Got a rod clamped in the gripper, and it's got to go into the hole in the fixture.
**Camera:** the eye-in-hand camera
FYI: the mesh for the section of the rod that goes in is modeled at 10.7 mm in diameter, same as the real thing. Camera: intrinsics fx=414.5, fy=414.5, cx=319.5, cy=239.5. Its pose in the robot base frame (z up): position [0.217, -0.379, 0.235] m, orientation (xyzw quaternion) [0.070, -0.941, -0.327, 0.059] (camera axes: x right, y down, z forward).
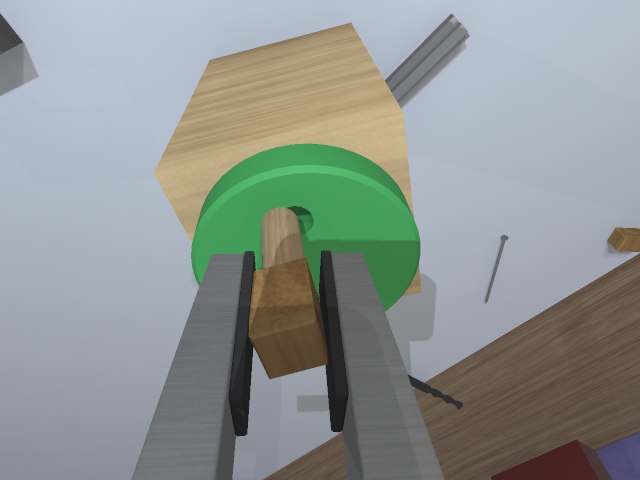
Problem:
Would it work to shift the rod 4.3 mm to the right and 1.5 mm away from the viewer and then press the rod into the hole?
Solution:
No. Tilt the rod's back end 3° to the left and 6° away from the viewer, pivoting on its leading end. Then make that move, and slide it straight in.
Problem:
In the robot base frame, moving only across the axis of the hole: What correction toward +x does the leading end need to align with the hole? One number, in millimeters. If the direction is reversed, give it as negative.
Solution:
-4.5
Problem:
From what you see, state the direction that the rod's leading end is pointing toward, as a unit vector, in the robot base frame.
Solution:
[0.04, 0.11, -0.99]
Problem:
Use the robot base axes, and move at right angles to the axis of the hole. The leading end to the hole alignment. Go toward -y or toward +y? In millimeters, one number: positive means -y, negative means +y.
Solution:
-1.0
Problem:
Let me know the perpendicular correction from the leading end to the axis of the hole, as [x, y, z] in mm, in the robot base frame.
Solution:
[-4.5, 1.0, 0.0]
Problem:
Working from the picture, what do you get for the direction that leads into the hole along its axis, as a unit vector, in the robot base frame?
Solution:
[0.00, 0.00, -1.00]
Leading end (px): (280, 223)
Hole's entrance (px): (295, 221)
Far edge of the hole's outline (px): (294, 236)
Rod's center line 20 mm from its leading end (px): (283, 264)
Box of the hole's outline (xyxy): [276, 206, 313, 236]
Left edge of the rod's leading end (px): (261, 224)
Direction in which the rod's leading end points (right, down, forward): [-0.13, -0.54, 0.83]
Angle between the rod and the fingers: 7°
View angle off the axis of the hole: 36°
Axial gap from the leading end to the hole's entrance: 3.1 mm
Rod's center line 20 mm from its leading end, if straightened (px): (279, 271)
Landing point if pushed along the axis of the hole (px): (280, 217)
